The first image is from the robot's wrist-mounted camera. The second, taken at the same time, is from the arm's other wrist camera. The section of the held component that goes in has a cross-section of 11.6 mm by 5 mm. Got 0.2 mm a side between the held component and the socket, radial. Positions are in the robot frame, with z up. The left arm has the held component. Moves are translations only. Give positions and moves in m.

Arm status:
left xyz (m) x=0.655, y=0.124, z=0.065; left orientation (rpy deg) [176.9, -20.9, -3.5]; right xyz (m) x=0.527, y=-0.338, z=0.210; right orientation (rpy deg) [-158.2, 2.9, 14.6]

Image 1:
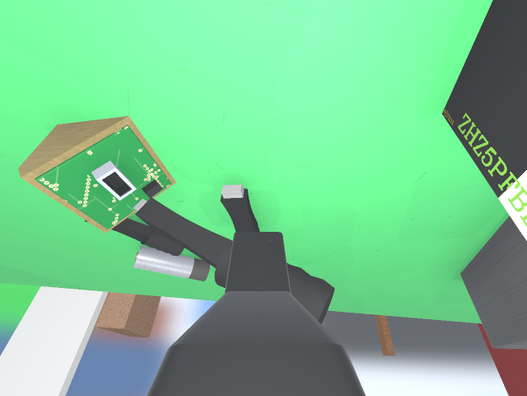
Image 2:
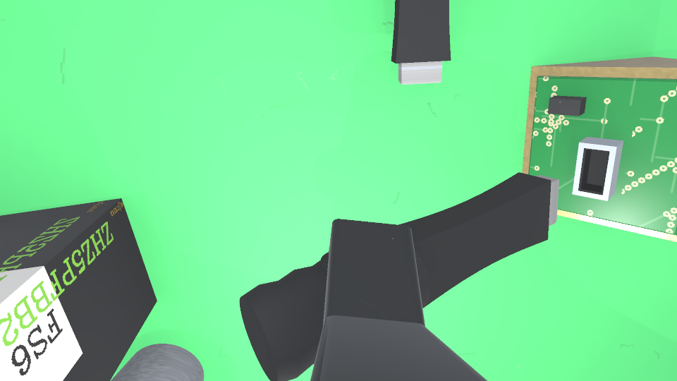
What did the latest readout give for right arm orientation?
[-158.2, 2.9, 14.6]

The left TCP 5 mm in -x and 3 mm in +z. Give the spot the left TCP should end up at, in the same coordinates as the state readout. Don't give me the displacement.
x=0.650, y=0.124, z=0.068
